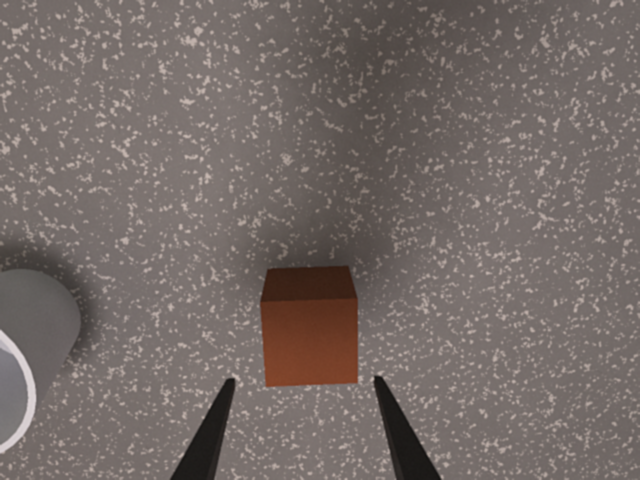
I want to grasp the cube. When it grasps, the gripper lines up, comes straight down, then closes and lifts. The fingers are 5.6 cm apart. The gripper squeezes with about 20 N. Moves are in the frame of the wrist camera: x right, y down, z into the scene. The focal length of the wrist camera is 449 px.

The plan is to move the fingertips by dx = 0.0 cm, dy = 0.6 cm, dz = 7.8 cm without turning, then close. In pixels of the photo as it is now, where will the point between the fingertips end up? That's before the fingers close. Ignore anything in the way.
[310, 349]

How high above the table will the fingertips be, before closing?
2.8 cm

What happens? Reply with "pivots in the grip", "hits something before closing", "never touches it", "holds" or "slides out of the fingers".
holds
